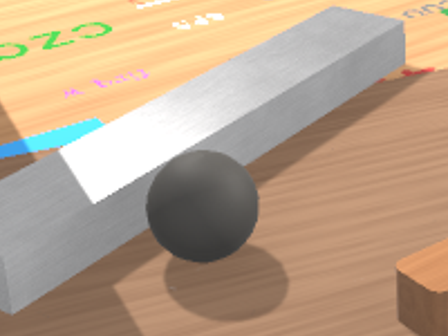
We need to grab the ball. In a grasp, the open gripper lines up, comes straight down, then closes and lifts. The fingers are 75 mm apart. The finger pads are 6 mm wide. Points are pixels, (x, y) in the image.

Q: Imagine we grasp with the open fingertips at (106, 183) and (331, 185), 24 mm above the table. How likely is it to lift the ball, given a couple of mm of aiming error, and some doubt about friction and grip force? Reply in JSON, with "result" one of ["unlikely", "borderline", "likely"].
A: {"result": "borderline"}
